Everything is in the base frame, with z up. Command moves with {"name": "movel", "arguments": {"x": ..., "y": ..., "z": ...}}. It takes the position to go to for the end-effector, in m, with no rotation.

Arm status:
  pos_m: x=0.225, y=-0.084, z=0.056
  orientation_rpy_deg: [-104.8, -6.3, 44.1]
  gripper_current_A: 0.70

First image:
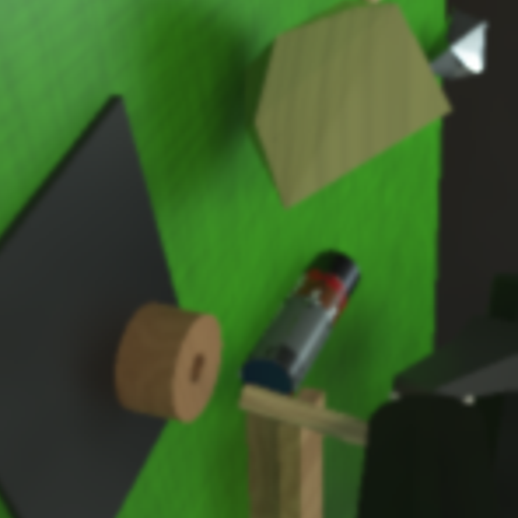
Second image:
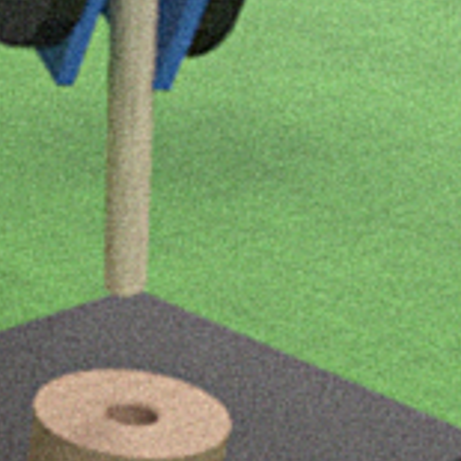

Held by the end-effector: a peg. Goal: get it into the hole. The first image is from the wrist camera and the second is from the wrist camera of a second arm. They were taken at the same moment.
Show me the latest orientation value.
[-104.8, -6.3, 44.1]

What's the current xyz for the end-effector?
x=0.225, y=-0.084, z=0.056

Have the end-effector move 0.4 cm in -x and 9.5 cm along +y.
{"name": "movel", "arguments": {"x": 0.221, "y": 0.011, "z": 0.056}}
